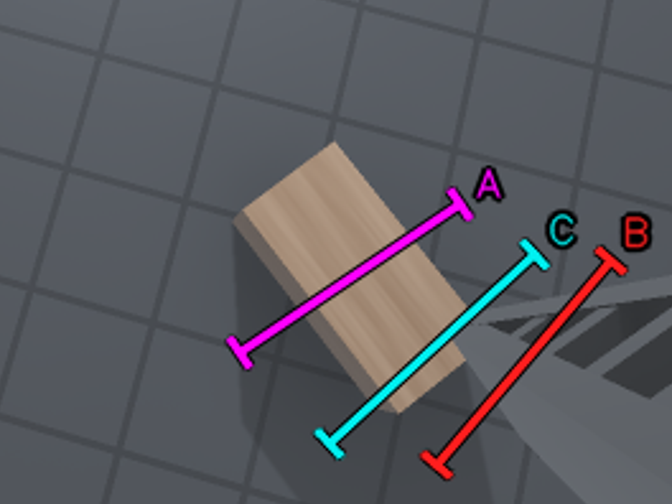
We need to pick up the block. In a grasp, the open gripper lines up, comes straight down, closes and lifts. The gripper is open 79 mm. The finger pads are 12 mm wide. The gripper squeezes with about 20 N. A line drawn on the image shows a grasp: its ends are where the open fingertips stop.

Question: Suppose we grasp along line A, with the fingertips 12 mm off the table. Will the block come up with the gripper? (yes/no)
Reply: yes
